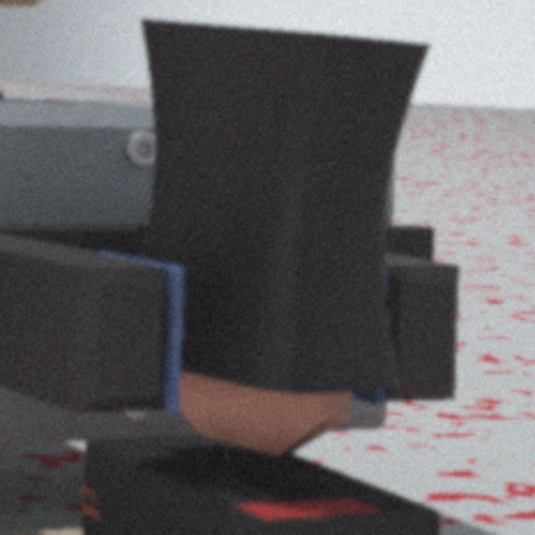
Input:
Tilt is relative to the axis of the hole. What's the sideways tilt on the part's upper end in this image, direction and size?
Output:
Right, 2°

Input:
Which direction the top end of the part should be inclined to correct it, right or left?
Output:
It should be inclined to the left.

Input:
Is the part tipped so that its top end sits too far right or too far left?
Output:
right

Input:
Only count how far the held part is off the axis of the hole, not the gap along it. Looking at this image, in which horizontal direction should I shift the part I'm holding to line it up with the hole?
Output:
To the right.

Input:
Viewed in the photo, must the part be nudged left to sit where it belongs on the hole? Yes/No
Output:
No
